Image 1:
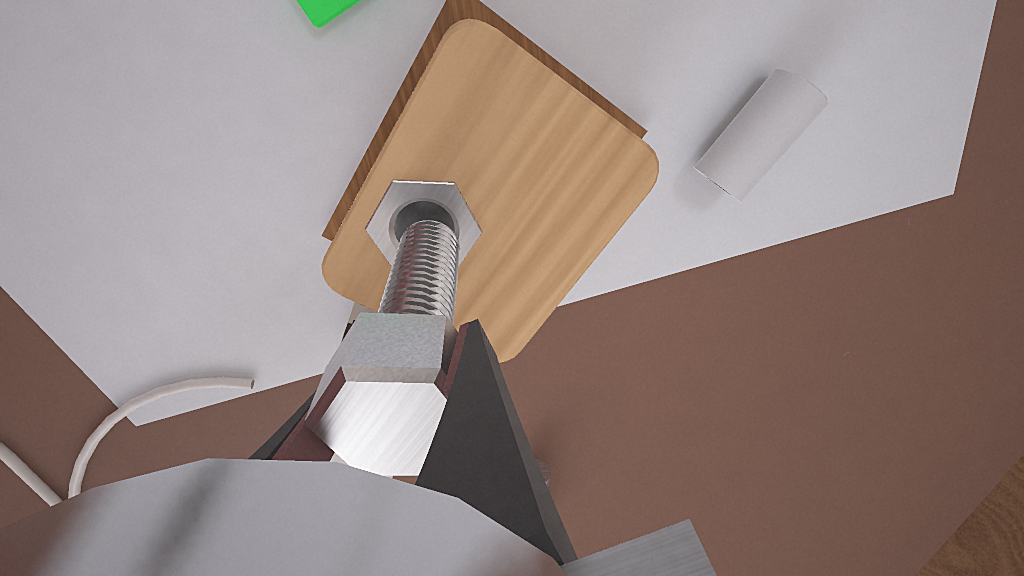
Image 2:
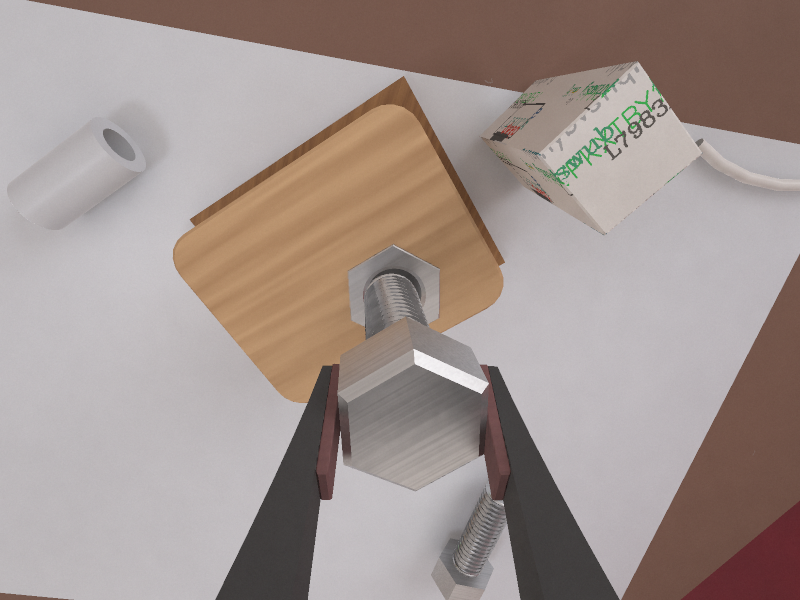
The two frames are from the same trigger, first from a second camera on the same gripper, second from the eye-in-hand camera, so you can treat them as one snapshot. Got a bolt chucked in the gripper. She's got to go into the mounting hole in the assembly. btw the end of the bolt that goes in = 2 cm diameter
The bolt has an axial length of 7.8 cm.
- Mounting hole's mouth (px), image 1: (424, 231)
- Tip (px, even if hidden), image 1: (430, 245)
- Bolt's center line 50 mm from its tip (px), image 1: (411, 342)
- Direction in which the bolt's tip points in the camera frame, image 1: [-0.05, -0.55, 0.84]
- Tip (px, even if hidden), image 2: (390, 298)
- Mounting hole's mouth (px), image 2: (394, 295)
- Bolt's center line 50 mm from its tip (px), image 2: (403, 365)
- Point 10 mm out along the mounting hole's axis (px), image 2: (394, 306)
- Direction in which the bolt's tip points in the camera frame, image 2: [-0.08, -0.36, 0.93]
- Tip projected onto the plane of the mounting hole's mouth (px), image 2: (391, 289)
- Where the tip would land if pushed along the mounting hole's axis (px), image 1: (431, 235)

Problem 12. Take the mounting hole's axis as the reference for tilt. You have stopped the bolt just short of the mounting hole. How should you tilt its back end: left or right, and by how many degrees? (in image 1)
Right, 2°

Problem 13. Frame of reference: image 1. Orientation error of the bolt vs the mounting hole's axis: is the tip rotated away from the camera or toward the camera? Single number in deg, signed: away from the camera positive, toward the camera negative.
-4

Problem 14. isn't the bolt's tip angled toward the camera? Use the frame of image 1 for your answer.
yes

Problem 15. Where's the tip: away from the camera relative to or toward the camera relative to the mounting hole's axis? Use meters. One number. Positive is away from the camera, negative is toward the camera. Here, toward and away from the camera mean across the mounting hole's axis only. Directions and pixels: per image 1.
0.001

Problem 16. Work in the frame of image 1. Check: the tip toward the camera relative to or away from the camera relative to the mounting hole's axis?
Away

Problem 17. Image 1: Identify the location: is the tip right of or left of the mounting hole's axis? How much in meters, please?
Right, 0.002 m

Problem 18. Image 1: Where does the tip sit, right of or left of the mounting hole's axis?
Right

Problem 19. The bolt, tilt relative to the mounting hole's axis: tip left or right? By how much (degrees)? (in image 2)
Left, 4°
